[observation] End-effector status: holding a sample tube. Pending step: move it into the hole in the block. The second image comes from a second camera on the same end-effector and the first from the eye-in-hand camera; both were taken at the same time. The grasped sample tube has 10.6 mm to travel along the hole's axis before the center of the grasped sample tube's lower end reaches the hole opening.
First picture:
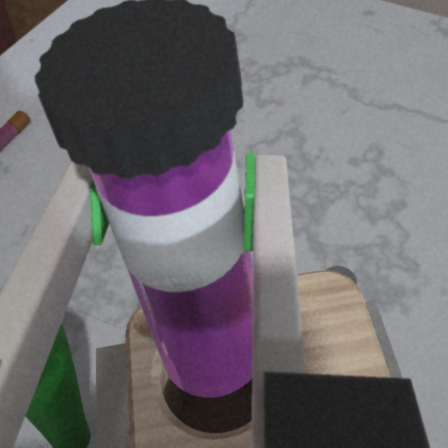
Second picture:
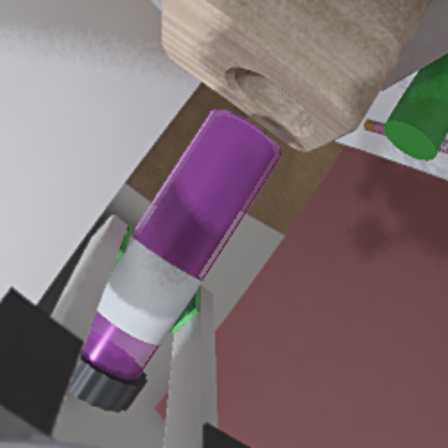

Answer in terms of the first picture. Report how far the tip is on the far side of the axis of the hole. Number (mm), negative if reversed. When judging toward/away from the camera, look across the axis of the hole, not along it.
0.2
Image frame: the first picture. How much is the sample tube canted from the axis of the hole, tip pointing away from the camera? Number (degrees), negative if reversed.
-1
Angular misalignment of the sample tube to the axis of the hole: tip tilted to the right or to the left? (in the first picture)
right
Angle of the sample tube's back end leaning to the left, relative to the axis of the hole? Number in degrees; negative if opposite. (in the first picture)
4
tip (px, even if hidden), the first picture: [213, 346]
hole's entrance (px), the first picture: [216, 369]
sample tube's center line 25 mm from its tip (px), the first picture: [196, 284]
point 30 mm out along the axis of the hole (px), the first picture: [207, 300]
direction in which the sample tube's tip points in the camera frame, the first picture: [0.12, 0.75, 0.65]
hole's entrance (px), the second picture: [268, 103]
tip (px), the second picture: [247, 131]
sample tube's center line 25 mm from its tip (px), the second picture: [200, 206]
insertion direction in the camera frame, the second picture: [0.59, -0.80, 0.07]
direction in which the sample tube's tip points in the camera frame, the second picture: [0.54, -0.84, 0.05]
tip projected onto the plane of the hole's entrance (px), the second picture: [268, 103]
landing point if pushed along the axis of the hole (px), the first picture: [216, 368]
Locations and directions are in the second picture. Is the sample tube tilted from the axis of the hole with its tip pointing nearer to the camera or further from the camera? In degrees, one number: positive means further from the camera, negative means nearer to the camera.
-1
